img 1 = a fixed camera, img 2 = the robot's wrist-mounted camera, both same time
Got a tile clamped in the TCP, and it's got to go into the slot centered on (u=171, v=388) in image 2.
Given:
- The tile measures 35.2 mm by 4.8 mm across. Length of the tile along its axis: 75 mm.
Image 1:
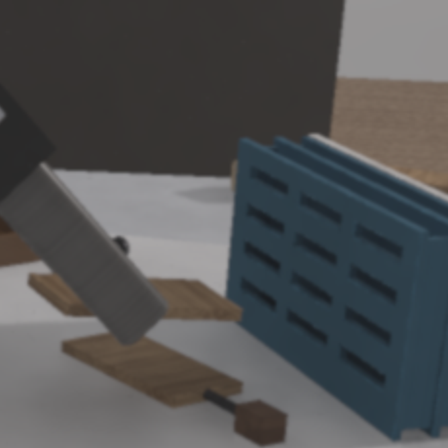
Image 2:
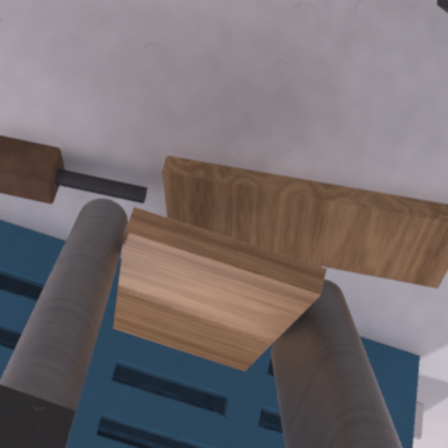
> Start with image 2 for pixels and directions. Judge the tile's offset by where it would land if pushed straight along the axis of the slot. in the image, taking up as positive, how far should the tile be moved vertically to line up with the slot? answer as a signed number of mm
-1.2 mm
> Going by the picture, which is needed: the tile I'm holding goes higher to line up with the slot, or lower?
lower
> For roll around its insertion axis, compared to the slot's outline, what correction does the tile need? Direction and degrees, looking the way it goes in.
Counterclockwise 2°
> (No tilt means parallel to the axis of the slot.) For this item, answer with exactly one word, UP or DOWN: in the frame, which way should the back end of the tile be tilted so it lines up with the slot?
UP
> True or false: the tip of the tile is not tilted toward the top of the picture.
False
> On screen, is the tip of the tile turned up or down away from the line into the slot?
up
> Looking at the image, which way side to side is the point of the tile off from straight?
Right
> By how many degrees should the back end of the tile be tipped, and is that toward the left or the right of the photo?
8°, toward the right.
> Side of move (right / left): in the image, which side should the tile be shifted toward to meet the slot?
Right
